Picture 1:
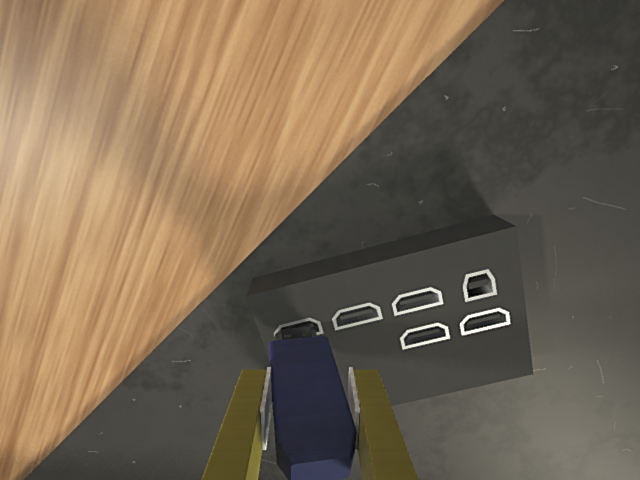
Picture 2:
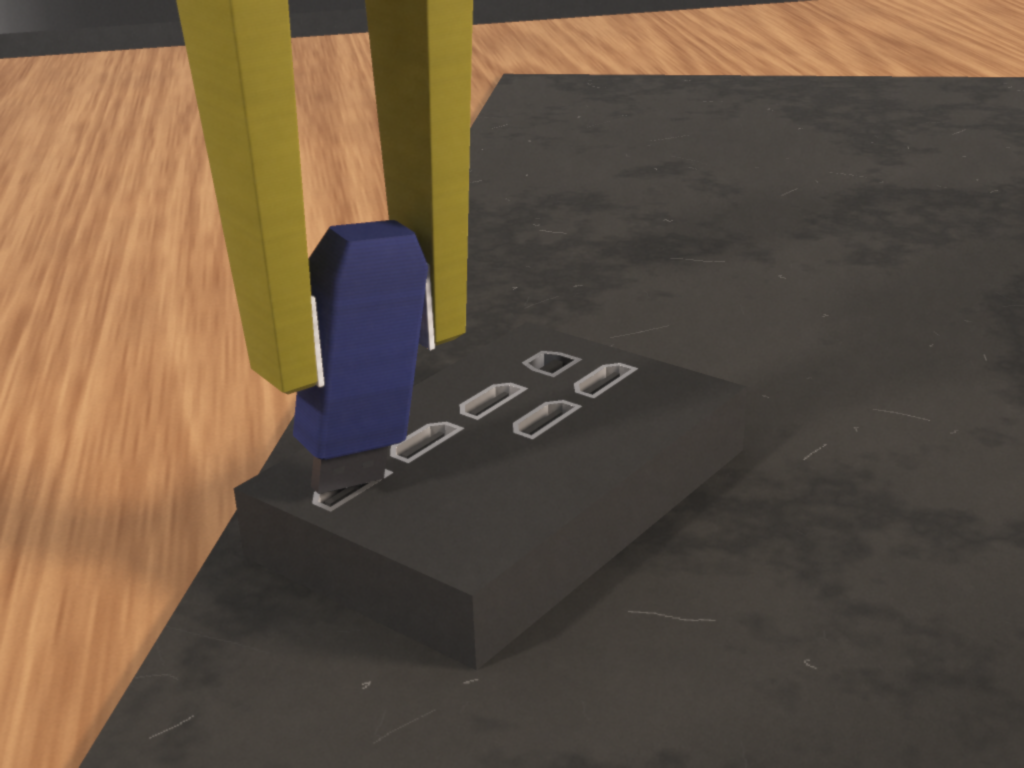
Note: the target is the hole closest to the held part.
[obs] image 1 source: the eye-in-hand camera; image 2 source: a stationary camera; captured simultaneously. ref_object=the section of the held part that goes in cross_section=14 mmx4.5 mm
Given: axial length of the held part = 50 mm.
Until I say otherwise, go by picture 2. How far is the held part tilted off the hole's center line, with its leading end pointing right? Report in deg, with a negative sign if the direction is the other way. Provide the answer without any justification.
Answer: -10

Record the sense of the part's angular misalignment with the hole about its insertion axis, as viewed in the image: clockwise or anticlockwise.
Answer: clockwise

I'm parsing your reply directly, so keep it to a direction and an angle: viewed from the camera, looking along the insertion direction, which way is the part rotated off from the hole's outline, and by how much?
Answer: clockwise 16°

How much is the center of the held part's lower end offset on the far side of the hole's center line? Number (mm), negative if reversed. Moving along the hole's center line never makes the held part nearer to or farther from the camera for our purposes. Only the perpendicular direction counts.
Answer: -1
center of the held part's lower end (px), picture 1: (295, 332)
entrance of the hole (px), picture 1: (297, 330)
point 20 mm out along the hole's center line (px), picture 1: (295, 366)
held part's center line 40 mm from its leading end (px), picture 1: (314, 433)
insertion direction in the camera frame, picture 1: [0.00, -0.31, 0.95]
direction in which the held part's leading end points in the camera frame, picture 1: [-0.15, -0.40, 0.91]
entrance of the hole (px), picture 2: (348, 485)
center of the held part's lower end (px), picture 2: (345, 481)
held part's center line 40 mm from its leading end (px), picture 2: (366, 282)
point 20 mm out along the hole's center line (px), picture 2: (338, 390)
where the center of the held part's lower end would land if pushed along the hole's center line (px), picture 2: (345, 487)
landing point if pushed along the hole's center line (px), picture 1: (295, 330)
